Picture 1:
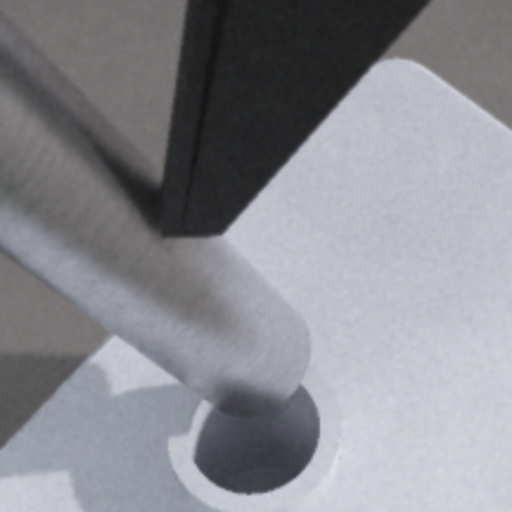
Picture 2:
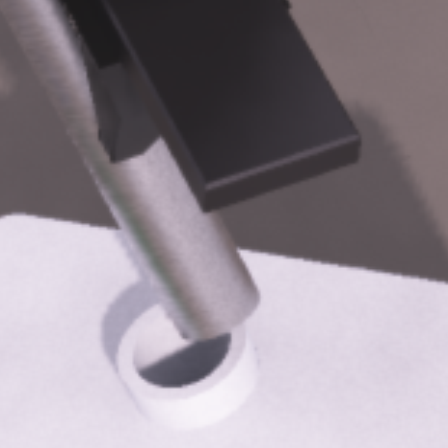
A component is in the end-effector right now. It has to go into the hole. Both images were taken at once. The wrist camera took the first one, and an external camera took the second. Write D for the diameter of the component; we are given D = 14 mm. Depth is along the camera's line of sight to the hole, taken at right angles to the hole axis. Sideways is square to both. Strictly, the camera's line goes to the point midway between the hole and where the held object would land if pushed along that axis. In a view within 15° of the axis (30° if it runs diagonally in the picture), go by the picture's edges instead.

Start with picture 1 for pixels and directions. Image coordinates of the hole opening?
(253, 431)
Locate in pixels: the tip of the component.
(254, 358)
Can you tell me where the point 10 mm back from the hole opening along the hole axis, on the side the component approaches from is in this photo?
(250, 397)
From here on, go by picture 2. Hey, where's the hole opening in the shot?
(181, 347)
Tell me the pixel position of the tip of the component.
(219, 312)
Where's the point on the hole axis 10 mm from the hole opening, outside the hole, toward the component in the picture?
(162, 306)
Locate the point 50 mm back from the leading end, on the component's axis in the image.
(72, 39)
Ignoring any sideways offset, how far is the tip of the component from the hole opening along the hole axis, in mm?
4 mm
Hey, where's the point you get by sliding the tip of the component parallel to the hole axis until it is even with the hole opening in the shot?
(225, 327)
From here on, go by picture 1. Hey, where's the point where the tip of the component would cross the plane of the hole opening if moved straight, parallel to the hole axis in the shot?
(255, 372)
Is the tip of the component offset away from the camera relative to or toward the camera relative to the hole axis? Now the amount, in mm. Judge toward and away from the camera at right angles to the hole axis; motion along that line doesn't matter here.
Away, 7 mm
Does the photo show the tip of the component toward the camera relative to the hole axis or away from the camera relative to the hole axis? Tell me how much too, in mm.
Away, 7 mm
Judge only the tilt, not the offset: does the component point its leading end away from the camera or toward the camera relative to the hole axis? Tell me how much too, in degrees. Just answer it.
Away, 1°
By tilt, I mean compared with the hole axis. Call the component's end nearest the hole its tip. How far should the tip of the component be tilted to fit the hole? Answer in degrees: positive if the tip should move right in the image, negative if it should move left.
-21°
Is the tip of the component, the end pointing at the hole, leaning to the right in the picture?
Yes
